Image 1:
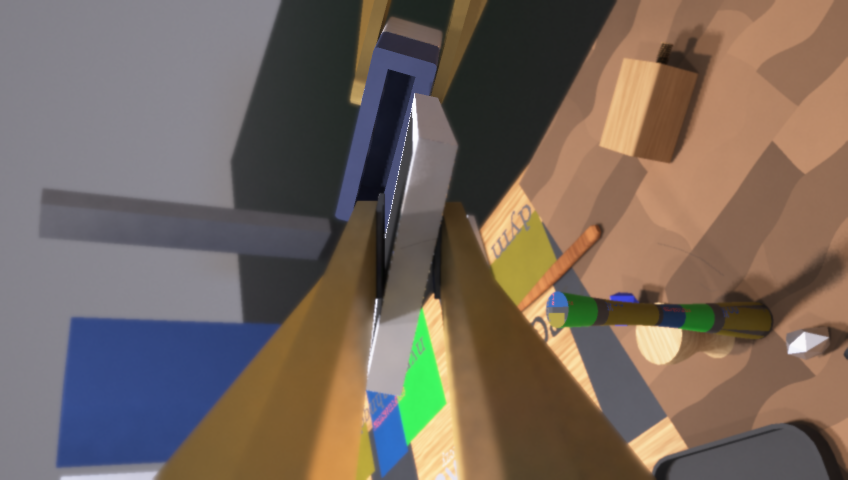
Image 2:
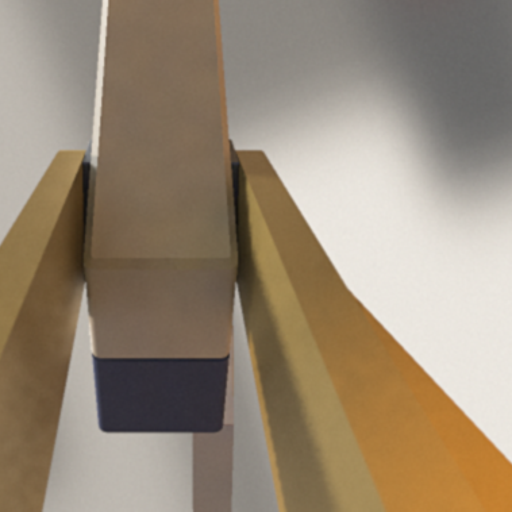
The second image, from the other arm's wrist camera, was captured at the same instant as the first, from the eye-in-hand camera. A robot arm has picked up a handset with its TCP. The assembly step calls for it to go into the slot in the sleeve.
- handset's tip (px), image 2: (215, 332)
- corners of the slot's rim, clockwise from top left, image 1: (387, 68), (415, 76), (378, 215), (353, 208)

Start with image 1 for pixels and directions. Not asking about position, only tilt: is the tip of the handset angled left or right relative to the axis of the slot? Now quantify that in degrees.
1 deg left

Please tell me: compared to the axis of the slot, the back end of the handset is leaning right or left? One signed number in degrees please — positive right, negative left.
1
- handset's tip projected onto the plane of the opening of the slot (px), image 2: (218, 281)
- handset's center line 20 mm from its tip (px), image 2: (214, 405)

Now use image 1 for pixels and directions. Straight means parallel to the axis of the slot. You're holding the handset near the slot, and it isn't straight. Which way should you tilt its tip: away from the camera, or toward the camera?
toward

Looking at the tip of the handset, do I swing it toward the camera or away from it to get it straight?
Toward
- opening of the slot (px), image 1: (382, 146)

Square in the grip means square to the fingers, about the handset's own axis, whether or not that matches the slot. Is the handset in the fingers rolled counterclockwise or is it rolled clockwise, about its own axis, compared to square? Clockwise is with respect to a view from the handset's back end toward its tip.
clockwise
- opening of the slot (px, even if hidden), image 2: (160, 280)
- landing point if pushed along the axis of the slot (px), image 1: (413, 154)

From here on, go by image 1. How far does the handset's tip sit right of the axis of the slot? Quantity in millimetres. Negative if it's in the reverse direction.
11.1

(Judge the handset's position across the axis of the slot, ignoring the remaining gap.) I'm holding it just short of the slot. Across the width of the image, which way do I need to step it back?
To the left.
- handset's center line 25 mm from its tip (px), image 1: (409, 190)
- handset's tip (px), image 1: (409, 174)
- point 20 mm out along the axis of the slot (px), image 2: (160, 341)

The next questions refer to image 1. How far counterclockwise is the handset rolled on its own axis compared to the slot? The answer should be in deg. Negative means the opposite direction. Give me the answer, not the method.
3

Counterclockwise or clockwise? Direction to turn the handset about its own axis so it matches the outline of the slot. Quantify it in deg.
3 deg clockwise

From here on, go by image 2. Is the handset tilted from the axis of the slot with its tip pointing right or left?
left

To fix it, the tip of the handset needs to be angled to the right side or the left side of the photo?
It needs to be angled to the right side.
